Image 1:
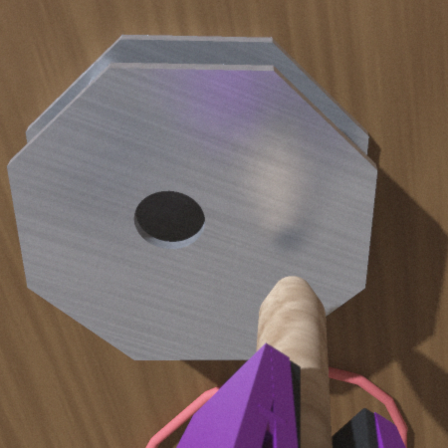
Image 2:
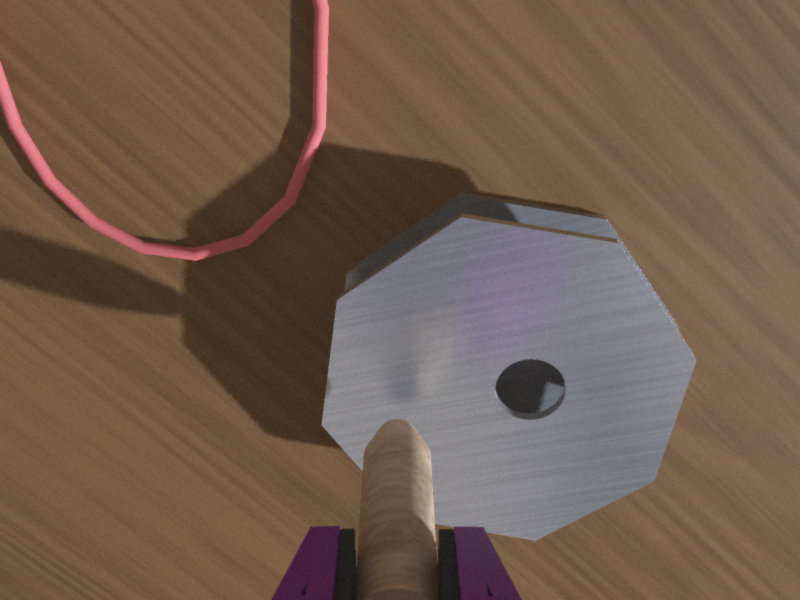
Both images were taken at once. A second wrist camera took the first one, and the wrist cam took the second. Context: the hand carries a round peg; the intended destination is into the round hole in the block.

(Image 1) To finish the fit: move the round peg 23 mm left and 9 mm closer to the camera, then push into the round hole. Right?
Not yet. Swing the round peg's back end 3° right and 4° farther from the camera, pivoting on its leading end. Then make that move, and push it straight in.
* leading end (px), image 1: [292, 291]
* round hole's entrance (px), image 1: [169, 220]
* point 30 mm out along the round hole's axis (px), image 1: [150, 336]
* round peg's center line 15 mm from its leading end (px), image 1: [291, 346]
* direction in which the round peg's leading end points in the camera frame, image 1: [0.00, -0.43, 0.90]
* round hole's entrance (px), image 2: [530, 390]
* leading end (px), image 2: [397, 434]
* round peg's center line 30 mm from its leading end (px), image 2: [396, 555]
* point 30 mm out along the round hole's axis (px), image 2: [545, 493]
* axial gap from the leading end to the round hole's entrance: 8 mm
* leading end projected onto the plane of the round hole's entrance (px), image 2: [400, 410]
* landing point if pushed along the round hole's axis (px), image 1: [290, 263]
